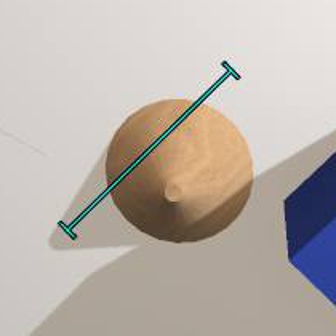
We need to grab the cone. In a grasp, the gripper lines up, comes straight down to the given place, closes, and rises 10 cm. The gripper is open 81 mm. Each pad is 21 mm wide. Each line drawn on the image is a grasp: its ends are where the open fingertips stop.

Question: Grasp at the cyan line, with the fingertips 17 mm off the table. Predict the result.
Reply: It slips out of the fingers as they lift.
